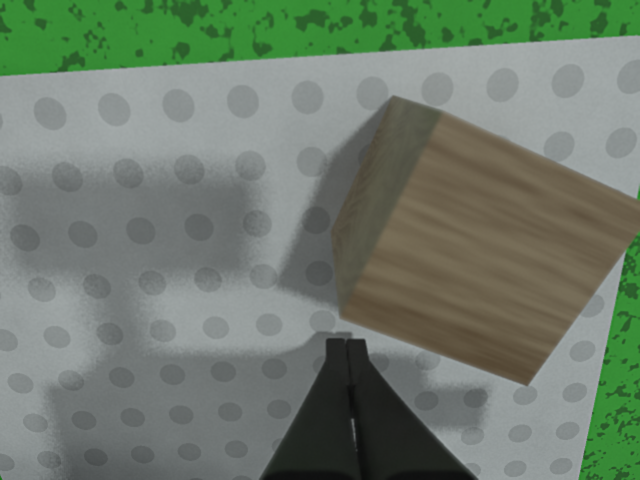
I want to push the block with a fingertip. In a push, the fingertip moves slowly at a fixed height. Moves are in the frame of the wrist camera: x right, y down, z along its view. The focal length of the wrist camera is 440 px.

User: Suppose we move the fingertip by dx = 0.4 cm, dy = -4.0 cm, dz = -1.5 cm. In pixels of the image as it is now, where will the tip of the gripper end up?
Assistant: [363, 213]

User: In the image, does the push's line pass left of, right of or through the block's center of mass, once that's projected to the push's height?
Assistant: Left of it

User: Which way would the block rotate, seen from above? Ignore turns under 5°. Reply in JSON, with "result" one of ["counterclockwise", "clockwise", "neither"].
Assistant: {"result": "clockwise"}
